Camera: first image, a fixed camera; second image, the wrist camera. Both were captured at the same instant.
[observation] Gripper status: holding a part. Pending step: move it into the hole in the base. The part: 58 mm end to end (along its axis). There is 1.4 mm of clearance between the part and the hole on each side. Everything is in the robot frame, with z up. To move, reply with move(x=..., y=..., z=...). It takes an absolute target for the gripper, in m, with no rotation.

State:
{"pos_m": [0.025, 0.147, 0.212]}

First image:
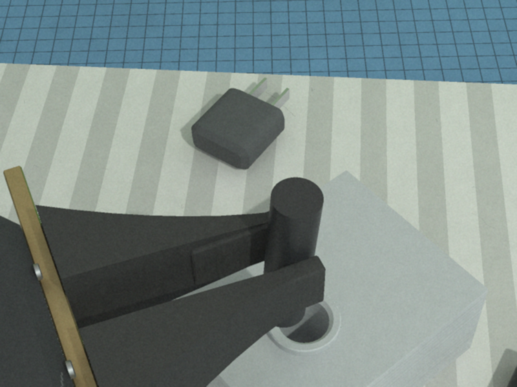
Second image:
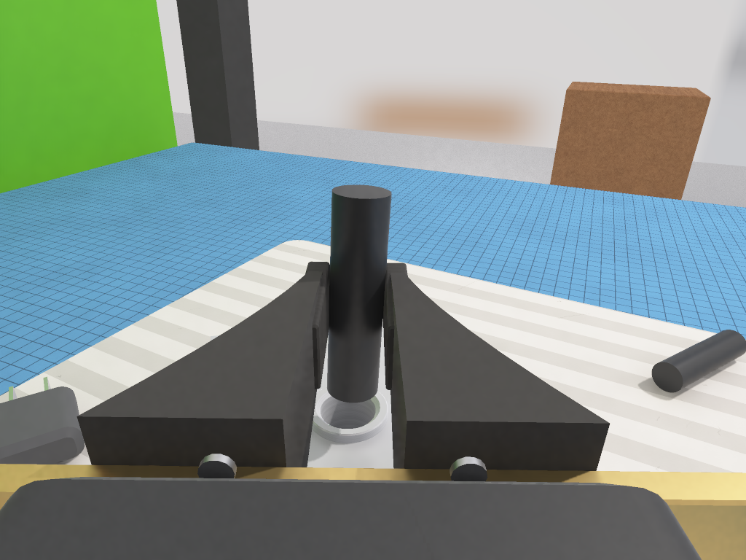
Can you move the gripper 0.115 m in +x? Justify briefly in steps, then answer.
Now at [0.025, 0.147, 0.212]
Move by [0.115, 0.000, 0.000]
x: 0.025 + 0.115 = 0.140
y: 0.147 + 0.000 = 0.147
z: 0.212 + 0.000 = 0.212
So: move(x=0.140, y=0.147, z=0.212)
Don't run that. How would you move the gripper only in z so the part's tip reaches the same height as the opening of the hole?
move(x=0.025, y=0.147, z=0.198)
